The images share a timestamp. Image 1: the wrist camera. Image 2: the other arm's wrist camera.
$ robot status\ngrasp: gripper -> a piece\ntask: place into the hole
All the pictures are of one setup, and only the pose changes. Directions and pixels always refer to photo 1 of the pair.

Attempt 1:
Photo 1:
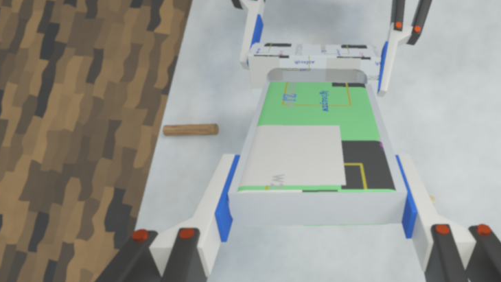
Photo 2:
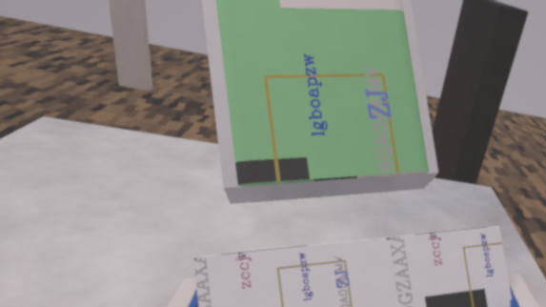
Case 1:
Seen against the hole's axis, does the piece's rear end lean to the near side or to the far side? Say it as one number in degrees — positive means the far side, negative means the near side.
0.0
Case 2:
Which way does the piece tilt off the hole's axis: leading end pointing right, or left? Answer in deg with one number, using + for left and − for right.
0.0
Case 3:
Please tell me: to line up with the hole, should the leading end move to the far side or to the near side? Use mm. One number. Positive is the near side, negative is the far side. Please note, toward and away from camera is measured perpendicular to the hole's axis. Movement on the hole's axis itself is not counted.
0
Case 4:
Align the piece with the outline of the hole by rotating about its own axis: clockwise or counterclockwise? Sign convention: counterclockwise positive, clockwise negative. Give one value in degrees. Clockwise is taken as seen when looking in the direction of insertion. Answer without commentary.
0.0
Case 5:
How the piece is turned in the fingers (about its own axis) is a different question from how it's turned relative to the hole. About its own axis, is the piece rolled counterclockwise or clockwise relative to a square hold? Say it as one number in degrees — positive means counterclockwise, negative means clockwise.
0.0
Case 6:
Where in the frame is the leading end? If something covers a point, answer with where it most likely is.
(317, 95)
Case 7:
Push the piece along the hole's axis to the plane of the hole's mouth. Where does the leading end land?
(317, 83)

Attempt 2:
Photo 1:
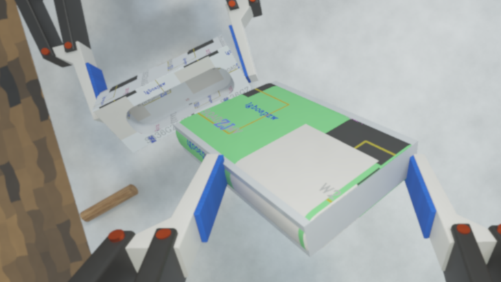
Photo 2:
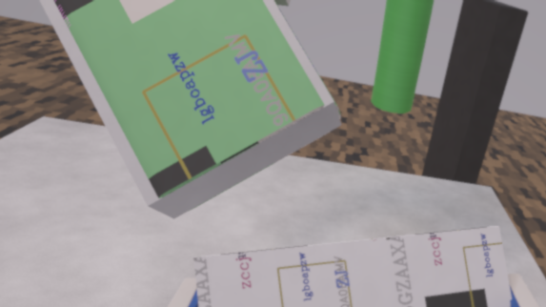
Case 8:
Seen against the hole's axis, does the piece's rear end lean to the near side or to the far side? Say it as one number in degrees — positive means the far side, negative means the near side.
-0.7
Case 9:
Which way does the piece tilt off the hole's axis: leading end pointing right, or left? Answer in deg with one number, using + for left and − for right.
21.7
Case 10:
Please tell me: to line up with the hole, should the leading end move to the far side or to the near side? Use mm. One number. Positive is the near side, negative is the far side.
-2
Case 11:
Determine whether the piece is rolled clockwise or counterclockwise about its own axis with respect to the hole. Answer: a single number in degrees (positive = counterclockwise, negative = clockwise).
-14.0
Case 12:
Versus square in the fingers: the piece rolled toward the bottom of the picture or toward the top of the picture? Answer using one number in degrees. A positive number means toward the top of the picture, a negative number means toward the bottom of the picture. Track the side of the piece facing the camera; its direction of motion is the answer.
-8.3
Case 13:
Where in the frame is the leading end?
(232, 113)
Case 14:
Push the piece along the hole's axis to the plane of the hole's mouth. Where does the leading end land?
(224, 92)

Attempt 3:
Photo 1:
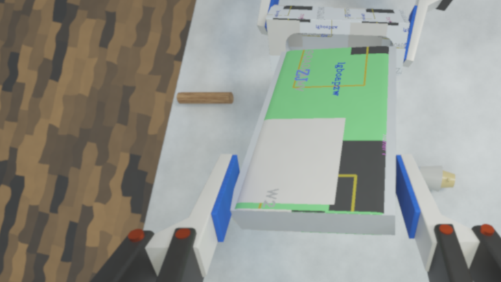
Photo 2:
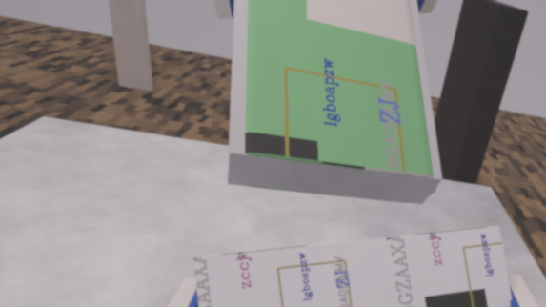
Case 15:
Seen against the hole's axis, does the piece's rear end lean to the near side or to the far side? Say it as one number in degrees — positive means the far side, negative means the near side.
13.0
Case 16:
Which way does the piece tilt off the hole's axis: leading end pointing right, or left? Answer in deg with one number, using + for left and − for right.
-6.9
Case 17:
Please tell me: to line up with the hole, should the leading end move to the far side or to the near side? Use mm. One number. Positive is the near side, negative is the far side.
-3
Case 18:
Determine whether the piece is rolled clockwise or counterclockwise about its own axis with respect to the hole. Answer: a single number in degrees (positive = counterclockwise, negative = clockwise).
9.0
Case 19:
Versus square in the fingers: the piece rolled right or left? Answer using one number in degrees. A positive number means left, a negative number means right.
10.3
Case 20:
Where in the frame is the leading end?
(338, 61)
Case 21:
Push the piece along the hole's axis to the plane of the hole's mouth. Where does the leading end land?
(338, 46)

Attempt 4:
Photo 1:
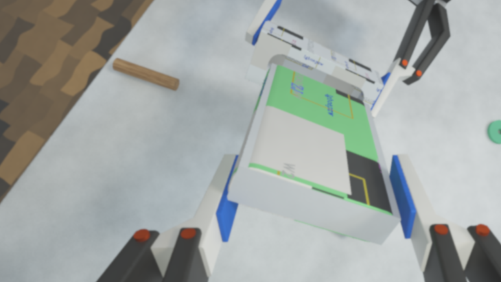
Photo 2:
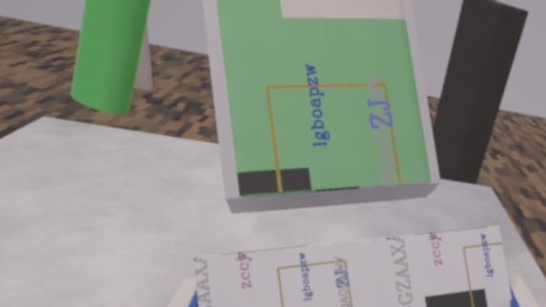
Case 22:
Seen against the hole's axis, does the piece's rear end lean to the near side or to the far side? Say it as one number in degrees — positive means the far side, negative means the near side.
0.0
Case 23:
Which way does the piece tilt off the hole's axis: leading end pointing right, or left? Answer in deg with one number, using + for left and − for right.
0.0
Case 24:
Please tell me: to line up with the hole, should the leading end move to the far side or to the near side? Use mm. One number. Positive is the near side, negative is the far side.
0
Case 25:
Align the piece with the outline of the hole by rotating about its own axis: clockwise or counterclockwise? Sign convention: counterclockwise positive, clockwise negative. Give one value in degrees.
0.0
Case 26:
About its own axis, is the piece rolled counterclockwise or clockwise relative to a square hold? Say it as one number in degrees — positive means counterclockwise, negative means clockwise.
-23.7
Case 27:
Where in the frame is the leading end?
(316, 95)
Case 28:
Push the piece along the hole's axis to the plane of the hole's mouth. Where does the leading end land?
(316, 84)

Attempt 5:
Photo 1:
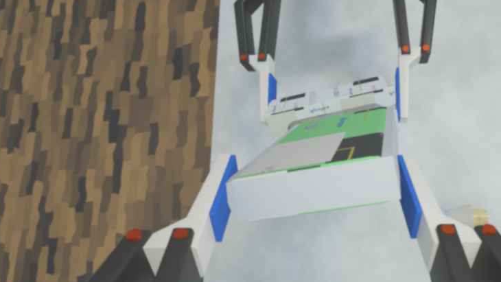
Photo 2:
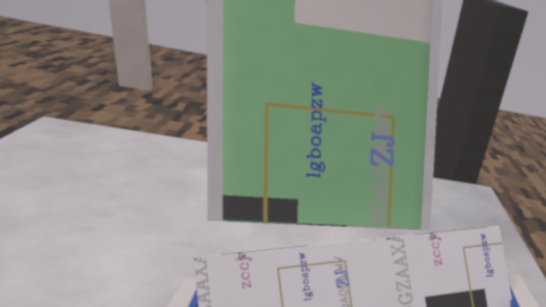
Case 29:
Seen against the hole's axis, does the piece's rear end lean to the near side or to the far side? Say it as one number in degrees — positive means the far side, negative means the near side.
-13.3
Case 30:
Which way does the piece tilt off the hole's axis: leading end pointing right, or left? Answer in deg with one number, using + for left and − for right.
-9.5
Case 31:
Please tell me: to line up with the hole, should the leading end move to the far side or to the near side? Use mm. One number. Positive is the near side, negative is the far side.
-2
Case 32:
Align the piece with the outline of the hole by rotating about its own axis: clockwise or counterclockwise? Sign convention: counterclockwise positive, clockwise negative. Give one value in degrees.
-0.8
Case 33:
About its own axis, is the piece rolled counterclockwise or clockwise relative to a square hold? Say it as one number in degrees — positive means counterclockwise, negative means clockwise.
13.8
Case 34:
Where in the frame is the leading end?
(344, 128)
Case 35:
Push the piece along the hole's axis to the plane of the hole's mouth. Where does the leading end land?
(344, 122)
